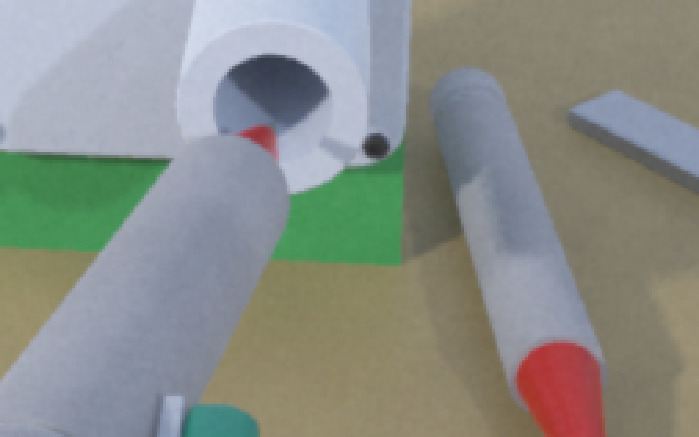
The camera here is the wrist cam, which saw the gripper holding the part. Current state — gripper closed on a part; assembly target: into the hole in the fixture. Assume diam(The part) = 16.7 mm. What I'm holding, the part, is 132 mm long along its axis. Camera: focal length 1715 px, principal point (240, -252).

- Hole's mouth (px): (272, 109)
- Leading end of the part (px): (270, 126)
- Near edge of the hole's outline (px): (278, 54)
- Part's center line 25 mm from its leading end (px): (239, 175)
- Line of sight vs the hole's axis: 28 degrees
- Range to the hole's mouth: 26.7 cm
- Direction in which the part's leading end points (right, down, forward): [0.18, -0.05, 0.98]
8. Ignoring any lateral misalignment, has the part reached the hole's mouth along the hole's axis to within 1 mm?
No
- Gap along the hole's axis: 6 mm
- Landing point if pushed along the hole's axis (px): (272, 105)
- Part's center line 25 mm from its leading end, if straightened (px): (261, 218)
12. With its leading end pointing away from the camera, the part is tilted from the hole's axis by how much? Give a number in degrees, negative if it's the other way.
13
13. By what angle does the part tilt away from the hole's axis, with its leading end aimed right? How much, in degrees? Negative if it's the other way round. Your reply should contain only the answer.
8
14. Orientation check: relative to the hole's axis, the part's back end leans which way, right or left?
Left
